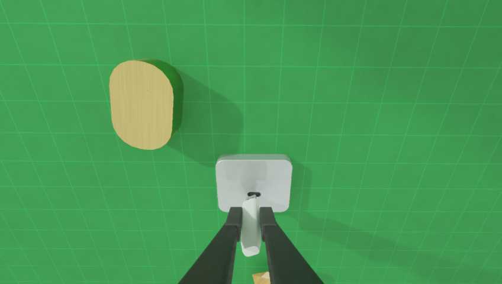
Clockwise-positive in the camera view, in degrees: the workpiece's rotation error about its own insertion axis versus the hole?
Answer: -23.7°

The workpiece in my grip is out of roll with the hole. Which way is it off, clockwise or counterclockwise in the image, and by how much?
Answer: Counterclockwise, by 23.7°.

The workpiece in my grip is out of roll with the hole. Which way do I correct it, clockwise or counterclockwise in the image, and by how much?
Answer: Clockwise, by 23.7°.

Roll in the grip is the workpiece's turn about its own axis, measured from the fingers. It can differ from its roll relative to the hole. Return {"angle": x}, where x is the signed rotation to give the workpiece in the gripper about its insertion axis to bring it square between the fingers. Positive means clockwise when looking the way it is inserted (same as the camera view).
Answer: {"angle": 23.7}

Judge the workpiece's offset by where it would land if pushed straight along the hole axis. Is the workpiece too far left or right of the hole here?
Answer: left

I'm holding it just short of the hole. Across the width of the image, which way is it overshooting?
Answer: To the left.

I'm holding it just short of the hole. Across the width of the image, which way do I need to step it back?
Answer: To the right.
